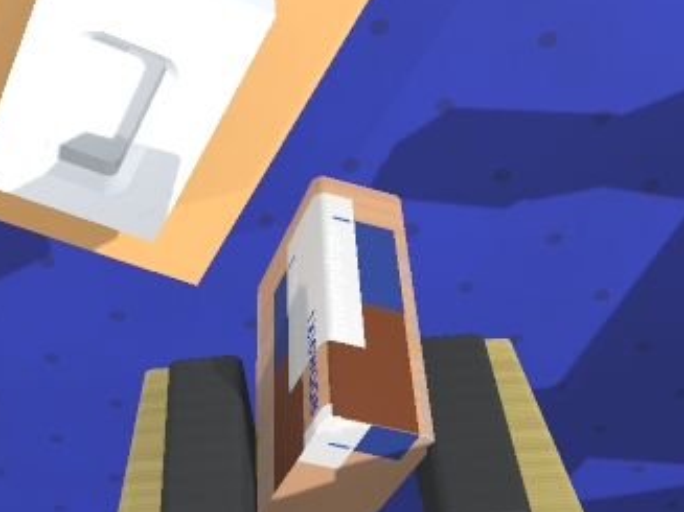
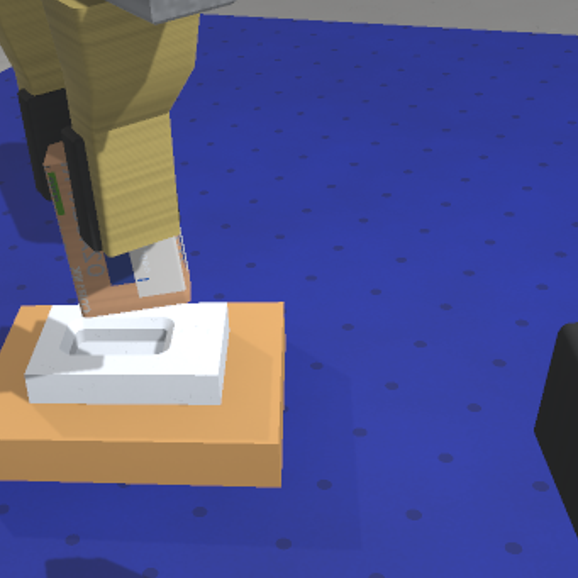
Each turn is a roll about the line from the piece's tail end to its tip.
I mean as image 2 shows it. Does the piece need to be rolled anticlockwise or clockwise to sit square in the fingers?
Anticlockwise
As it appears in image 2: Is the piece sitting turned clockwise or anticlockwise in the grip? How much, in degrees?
25° clockwise
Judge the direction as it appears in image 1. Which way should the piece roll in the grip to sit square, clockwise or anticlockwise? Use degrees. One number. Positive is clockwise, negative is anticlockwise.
-25
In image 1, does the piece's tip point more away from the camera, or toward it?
Away
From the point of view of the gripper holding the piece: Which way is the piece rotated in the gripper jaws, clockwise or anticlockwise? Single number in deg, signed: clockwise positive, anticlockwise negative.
25
